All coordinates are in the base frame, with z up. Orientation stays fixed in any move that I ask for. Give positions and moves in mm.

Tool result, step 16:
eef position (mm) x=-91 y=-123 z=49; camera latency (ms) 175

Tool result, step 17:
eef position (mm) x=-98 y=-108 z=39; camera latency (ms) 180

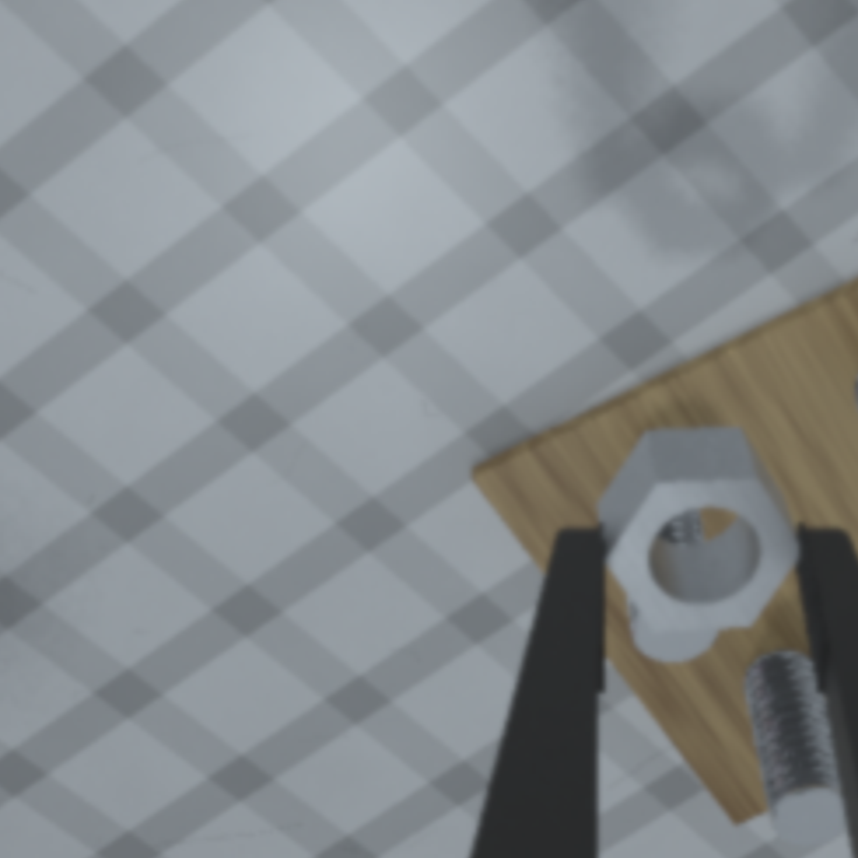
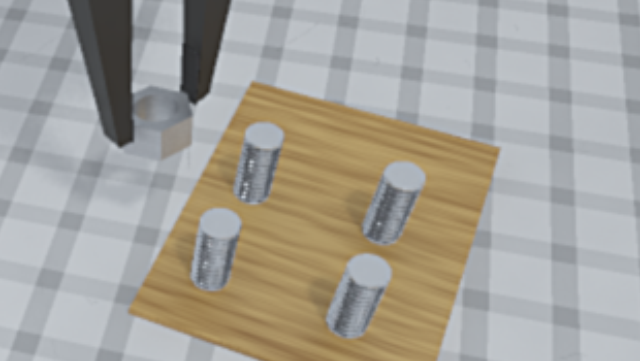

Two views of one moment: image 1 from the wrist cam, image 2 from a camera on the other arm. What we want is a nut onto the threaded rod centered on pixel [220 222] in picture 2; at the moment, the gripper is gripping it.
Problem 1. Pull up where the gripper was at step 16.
x=-91 y=-123 z=49
